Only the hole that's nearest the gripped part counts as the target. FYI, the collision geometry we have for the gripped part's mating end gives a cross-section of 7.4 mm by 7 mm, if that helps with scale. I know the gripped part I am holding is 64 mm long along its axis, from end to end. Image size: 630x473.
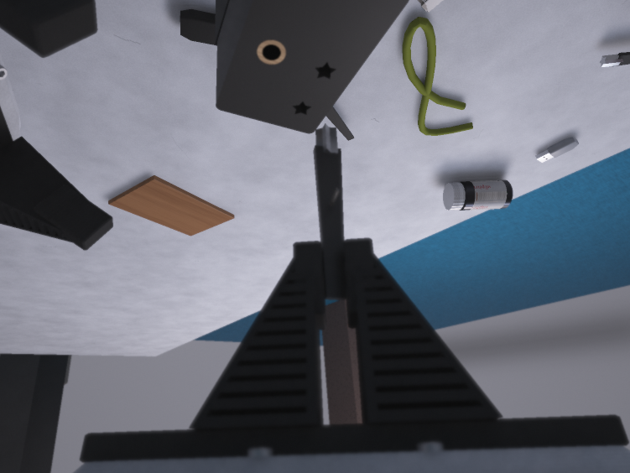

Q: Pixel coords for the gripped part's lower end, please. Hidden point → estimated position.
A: (326, 130)
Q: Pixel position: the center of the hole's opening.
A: (325, 71)
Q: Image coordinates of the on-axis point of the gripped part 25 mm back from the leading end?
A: (329, 187)
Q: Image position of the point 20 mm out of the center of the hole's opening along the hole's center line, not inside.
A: (329, 113)
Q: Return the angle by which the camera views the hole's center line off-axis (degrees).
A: 44°
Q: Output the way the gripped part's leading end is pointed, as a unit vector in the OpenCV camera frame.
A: [-0.03, -0.89, 0.46]
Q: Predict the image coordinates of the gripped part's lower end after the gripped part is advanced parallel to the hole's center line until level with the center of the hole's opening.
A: (320, 72)
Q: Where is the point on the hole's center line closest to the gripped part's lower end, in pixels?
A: (331, 129)
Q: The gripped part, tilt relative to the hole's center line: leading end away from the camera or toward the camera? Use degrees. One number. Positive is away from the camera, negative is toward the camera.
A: 6
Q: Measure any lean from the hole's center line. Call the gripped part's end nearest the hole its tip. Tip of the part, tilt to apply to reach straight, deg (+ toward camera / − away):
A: 6°
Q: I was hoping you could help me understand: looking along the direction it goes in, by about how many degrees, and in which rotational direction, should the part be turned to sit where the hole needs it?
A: 14° clockwise
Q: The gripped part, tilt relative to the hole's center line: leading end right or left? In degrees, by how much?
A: right, 2°
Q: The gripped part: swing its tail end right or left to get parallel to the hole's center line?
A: right
